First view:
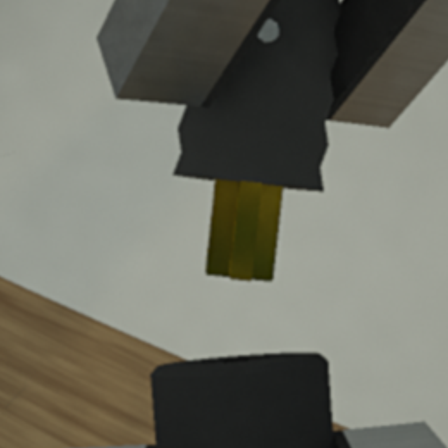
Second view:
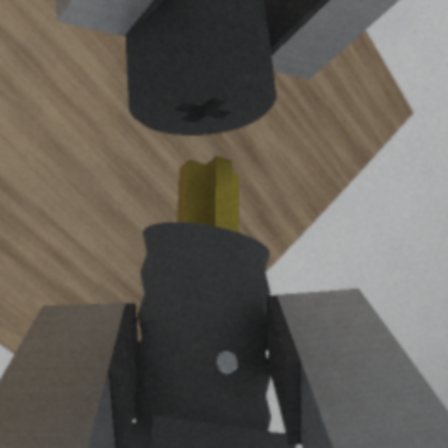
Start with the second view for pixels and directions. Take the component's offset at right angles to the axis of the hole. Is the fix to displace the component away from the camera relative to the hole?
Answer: Yes

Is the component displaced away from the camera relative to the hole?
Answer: No

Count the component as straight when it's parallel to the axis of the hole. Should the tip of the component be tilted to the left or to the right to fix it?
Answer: The tip should be tilted to the left.

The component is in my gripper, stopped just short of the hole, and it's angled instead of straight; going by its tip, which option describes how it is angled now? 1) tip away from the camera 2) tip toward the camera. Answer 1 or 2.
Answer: 1

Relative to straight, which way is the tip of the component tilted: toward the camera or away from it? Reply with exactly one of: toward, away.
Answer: away

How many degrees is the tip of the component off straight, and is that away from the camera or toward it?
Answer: 11°, away from the camera

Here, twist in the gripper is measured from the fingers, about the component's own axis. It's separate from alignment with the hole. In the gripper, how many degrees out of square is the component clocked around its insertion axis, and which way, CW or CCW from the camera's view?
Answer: 30° CW
